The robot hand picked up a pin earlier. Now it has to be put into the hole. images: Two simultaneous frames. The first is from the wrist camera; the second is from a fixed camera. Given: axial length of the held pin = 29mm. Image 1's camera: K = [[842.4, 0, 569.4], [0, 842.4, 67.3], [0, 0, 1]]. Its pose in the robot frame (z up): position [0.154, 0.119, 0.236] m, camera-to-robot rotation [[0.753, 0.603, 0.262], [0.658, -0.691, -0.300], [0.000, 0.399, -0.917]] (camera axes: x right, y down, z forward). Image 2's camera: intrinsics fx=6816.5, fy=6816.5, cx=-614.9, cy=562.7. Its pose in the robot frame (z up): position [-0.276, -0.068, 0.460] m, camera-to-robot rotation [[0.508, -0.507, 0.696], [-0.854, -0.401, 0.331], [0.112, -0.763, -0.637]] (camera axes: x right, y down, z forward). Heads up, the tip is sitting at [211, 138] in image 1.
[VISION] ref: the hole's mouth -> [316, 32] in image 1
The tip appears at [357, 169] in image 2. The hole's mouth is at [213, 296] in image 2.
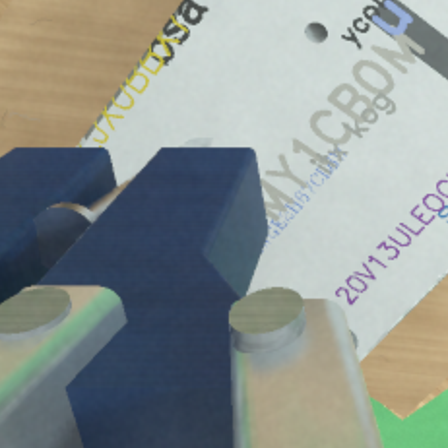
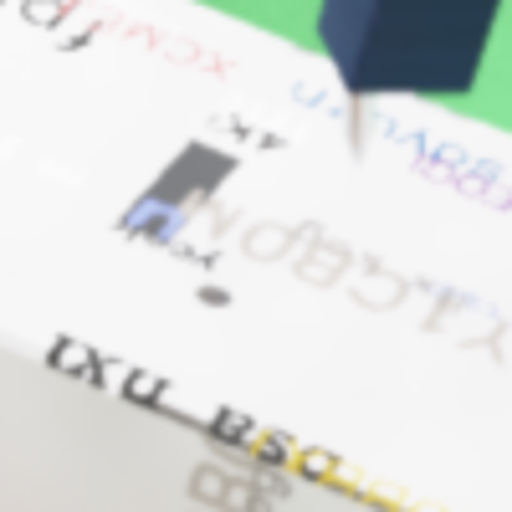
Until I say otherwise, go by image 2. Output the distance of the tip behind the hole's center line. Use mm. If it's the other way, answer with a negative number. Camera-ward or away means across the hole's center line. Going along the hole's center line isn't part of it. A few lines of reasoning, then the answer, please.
Image 2: tip at [357, 169], hole at [213, 296]
Image 1: tip at [211, 138], hole at [316, 32]
Let g be the gap along the axis, d the offset away from image 2's camera, and s the offset to the right in image 2
s ≈ 8.7 mm
In image 2 it looks 12.3 mm out along the axis: 0.81 g + 0.59 d - 0.01 s = 12.3
In image 1 it looks -2.1 mm across the axis (right is positive): 0.96 d + 0.27 s = -2.1
Solving: g = 18.7 mm, d = -4.6 mm
=> -4.6
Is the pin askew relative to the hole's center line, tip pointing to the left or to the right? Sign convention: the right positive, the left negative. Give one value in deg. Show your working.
Tip at [357, 169]
10 mm back along its center line: [359, 69]
If it were straight, that would be at [383, 66]
The difference has a component of 22.9 px to the left
At about 12.94 px/mm, that's 22.9 / 12.94 = 1.8 mm
Its tail end leans asin(1.8 / 10) = 10° that way, so its tip points to the right
=> 10
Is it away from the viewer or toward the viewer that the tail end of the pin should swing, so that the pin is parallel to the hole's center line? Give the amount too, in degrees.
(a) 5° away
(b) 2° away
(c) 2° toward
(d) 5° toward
a
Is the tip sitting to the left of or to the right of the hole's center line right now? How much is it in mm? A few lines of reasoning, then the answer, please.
Tip at [357, 169], hole at [213, 296]
Gap along the axis ≈ 18.6 mm
Pushed straight in, it lands at [311, 353]
Its miss has a component of 108.1 px to the right
Scale that way ≈ 12.44 px/mm
Offset = 108.1 / 12.44 = 8.7 mm
=> right, 8.7 mm
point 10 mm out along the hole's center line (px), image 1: [293, 62]
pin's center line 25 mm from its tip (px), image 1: [90, 222]
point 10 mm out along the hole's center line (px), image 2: [237, 197]
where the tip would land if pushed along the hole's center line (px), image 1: [264, 74]
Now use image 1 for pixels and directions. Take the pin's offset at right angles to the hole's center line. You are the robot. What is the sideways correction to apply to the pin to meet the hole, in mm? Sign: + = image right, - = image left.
+7.7 mm
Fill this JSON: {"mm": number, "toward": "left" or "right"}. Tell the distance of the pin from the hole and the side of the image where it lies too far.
{"mm": 7.7, "toward": "left"}
